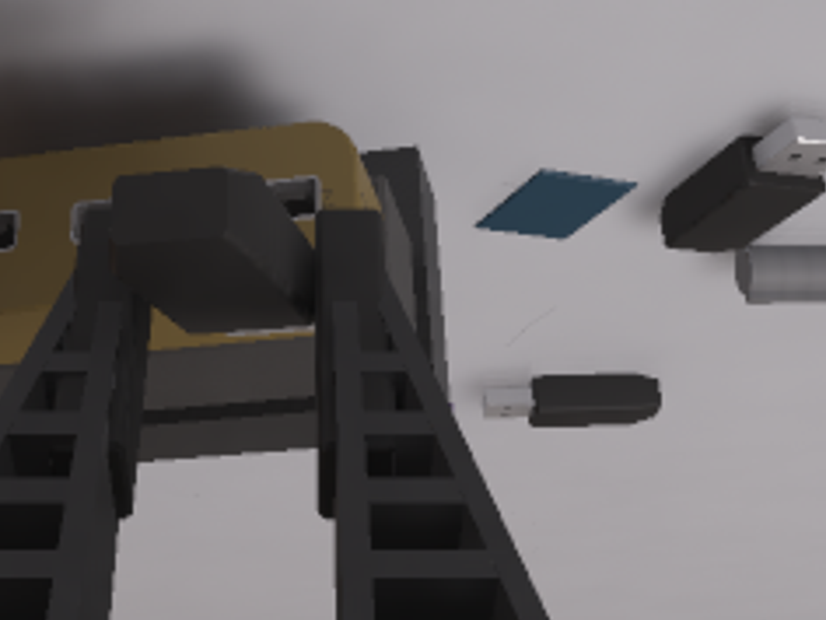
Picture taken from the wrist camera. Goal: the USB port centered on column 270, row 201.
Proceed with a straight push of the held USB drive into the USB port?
Not yet. Swing the held USB drive's rear end 5° up in the image, pivoting on its leading end. Move the held USB drive 2.6 mm left and 19.1 mm up in the image. Then guide it straight in.
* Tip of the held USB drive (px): [274, 315]
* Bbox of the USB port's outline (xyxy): [224, 178, 317, 224]
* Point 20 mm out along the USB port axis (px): [233, 136]
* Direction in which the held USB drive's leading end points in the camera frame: [0.22, 0.39, 0.89]
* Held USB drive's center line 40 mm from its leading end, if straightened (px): [182, 182]
